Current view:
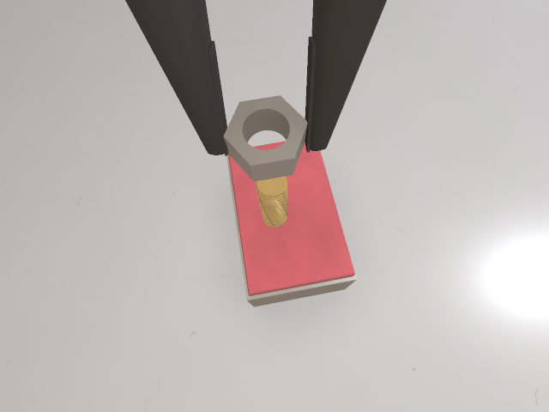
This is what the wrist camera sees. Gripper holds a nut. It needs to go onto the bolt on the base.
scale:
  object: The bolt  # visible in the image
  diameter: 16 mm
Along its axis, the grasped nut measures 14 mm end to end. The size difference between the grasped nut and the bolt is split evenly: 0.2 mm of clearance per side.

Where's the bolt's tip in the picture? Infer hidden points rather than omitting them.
(271, 181)
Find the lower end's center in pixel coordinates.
(267, 148)
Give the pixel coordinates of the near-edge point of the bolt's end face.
(272, 195)
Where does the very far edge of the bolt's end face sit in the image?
(270, 169)
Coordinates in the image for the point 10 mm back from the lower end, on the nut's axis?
(266, 134)
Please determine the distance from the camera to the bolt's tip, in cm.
15.3 cm
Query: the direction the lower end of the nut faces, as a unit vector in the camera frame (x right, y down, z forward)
[0.01, 0.33, 0.94]
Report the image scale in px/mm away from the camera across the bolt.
1.8
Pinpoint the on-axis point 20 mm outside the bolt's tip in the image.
(269, 160)
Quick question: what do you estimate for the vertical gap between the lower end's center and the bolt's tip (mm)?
34.6 mm
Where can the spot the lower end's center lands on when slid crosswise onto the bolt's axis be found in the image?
(267, 140)
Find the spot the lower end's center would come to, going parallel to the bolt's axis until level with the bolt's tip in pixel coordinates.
(271, 188)
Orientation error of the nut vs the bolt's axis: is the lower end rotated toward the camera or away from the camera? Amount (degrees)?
Away, 4 degrees
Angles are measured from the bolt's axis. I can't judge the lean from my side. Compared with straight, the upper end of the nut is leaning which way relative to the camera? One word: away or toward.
toward
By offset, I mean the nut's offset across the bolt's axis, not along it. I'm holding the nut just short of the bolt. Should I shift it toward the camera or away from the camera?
I should shift it away from the camera.
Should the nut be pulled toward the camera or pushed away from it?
pushed
